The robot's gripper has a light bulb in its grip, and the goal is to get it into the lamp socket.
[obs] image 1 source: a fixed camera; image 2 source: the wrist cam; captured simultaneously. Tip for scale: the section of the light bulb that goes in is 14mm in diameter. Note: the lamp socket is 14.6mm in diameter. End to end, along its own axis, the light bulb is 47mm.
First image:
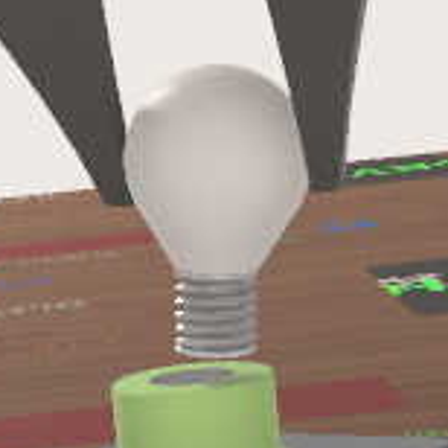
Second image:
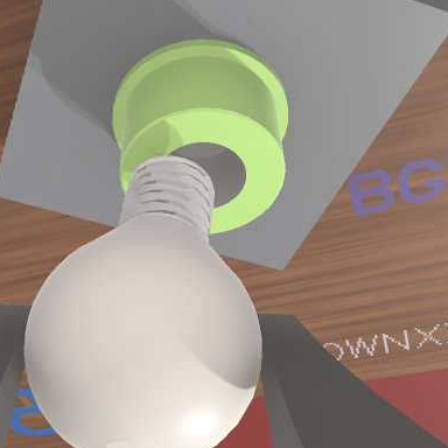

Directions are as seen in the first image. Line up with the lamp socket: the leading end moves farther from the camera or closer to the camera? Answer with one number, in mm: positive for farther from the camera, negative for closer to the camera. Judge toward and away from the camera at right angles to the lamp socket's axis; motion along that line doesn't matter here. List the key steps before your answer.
The first image: leading end at (215, 350), lamp socket at (192, 376)
The second image: leading end at (171, 187), lamp socket at (201, 177)
Let g be the gap along the axis, d the offset away from the first image's camera, and s the offset to the right in the first image
s ≈ 4.3 mm
In the first image it looks 3.9 mm out along the axis: 0.98 g + 0.17 d = 3.9
In the second image it looks 1.4 mm out along the axis: 0.65 g + 0.75 d + 0.15 s = 1.4
Solving: g = 4.5 mm, d = -2.9 mm
Answer: +2.9
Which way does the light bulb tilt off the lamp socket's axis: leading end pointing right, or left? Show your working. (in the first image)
Leading end at (215, 350)
30 mm back along its center line: (217, 170)
If it were straight, that would be at (197, 170)
The difference has a component of 20.3 px right
At about 6.13 px/mm, that's 20.3 / 6.13 = 3.3 mm
Its rear end leans asin(3.3 / 30) = 6° that way, so its leading end points left
Answer: left
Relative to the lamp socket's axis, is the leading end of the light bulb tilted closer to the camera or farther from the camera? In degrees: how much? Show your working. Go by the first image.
If it were straight, the light bulb would be seen about 80° from end-on
It's seen about 79° from end-on
Its rear end leans 80 - 79 = 1° closer to the camera, so its leading end points farther from the camera
Answer: farther, 1°
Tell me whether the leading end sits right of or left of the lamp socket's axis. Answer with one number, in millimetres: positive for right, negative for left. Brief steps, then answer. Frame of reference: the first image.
Leading end at (215, 350), lamp socket at (192, 376)
Gap along the axis ≈ 4.4 mm
Pushed straight in, it lands at (218, 377)
Its miss has a component of 26.1 px right
Scale that way ≈ 6.02 px/mm
Offset = 26.1 / 6.02 = 4.3 mm
Answer: +4.3
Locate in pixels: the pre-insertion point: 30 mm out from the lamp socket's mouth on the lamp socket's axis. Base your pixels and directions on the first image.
(173, 198)
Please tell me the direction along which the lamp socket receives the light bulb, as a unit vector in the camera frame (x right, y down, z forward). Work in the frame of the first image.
[0.10, 0.98, 0.16]
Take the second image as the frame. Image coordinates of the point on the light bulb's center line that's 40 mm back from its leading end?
(133, 399)
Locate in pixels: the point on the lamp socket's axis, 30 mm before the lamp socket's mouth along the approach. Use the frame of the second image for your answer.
(207, 320)
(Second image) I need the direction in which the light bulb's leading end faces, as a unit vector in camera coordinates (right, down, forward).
[0.16, -0.70, 0.70]
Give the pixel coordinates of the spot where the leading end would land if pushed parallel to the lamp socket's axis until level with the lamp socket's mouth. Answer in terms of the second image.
(171, 169)
